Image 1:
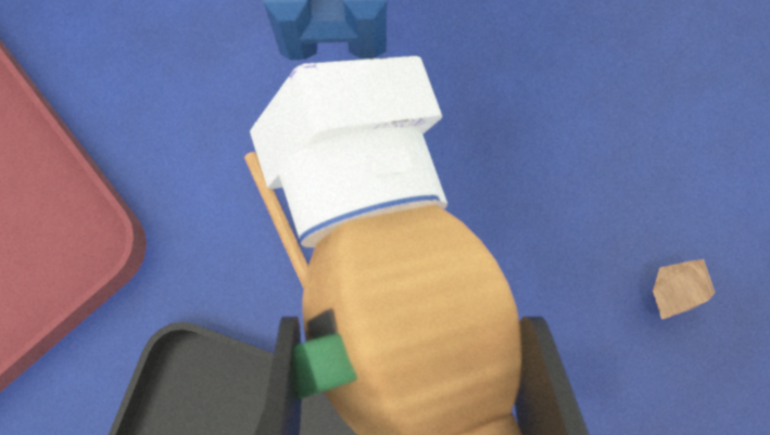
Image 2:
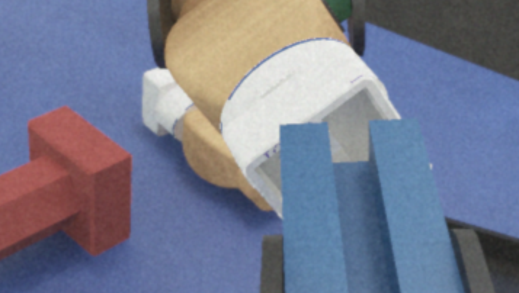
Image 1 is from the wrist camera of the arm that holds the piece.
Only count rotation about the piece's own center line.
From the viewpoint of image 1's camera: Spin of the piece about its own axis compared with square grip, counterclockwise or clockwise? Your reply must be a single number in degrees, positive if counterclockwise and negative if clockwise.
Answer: -28

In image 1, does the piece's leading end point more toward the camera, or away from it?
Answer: Away

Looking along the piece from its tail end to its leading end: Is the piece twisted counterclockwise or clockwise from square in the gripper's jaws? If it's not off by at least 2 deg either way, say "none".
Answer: Clockwise

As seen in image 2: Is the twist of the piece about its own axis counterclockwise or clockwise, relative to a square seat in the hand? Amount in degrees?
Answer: Counterclockwise, 28 deg

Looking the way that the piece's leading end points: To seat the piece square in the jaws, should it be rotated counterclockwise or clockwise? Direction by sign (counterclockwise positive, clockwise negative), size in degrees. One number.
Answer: 28
